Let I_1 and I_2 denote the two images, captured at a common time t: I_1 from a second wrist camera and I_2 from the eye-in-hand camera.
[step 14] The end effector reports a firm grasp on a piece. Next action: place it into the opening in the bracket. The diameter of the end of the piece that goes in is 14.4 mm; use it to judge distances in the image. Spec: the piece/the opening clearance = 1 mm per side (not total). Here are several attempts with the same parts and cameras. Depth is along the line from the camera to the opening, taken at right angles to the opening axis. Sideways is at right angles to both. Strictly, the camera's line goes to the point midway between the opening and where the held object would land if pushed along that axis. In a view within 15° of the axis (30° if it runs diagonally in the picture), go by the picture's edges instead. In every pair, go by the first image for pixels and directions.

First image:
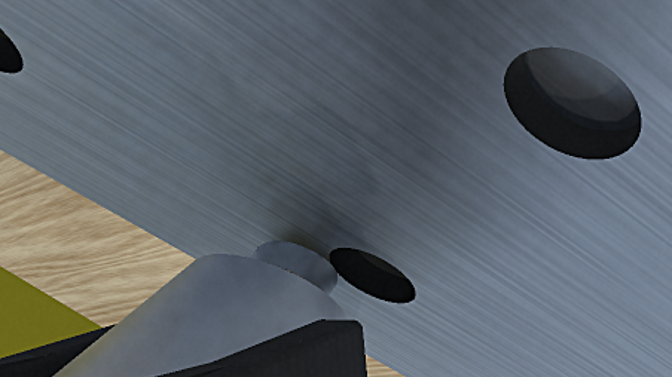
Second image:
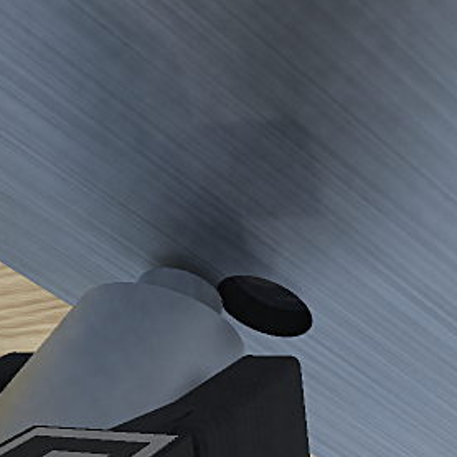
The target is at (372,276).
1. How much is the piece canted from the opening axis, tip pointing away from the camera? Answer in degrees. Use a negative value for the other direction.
+4

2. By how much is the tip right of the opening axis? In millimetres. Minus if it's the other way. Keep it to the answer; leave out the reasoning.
-11
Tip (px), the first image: (299,264)

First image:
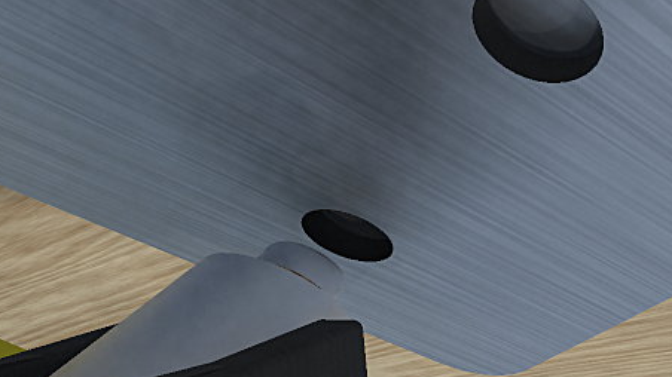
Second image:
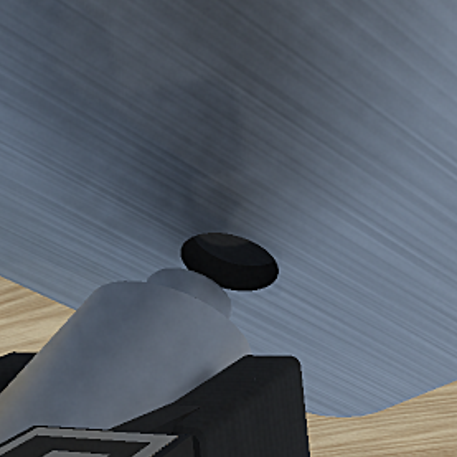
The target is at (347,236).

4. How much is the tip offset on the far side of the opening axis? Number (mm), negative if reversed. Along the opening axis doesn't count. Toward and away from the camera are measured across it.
+4

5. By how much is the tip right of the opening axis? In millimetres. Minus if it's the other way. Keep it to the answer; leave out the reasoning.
-3
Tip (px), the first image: (308,265)

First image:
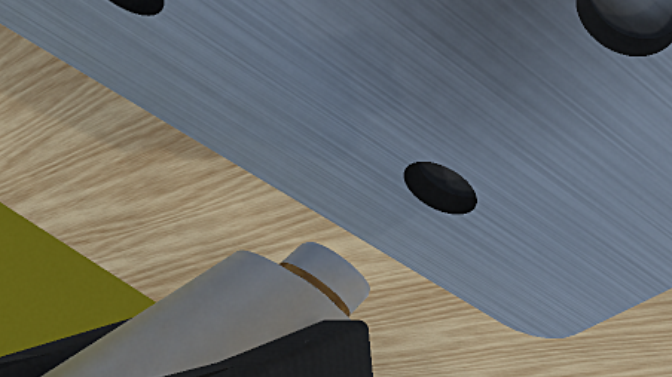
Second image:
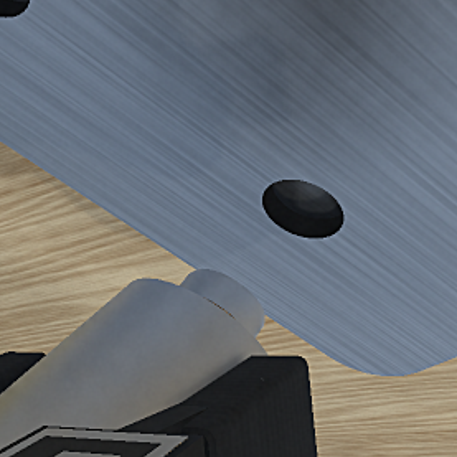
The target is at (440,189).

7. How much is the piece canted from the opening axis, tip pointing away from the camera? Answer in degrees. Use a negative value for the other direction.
-8

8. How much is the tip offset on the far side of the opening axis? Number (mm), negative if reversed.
-3

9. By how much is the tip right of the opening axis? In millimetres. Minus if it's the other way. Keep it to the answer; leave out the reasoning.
-7
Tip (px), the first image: (337,268)

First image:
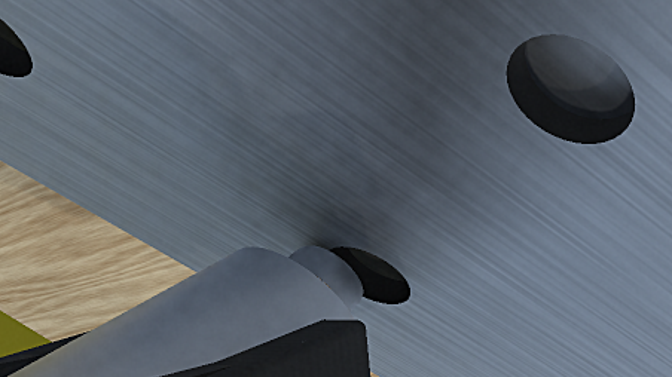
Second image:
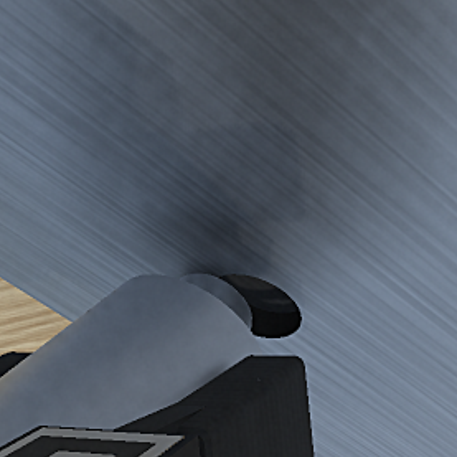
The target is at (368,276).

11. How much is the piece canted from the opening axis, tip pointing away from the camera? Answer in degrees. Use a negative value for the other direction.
+1

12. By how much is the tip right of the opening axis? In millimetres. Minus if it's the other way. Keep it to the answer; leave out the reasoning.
-5
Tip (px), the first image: (331,274)

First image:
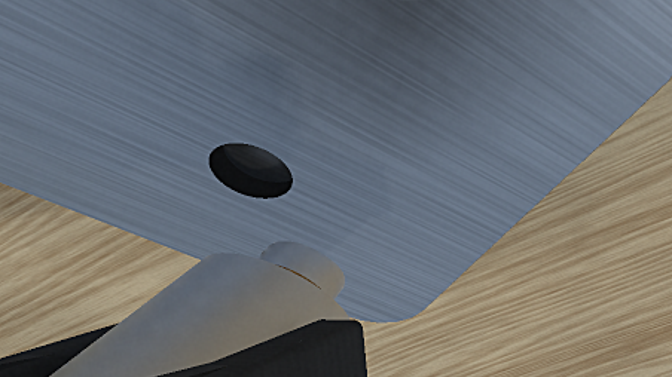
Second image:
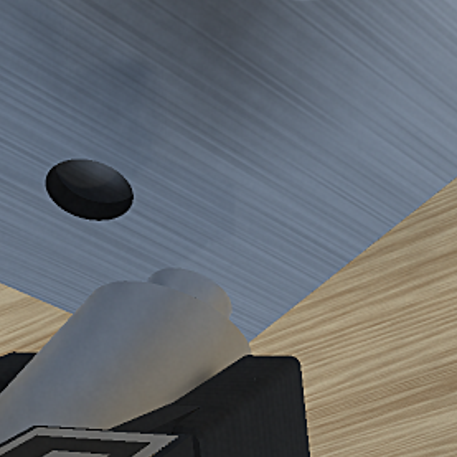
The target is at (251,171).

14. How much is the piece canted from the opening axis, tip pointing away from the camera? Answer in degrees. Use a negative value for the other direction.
-11

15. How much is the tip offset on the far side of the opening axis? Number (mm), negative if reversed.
-19

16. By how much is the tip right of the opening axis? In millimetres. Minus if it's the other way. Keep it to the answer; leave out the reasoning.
+18
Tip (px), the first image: (308,265)
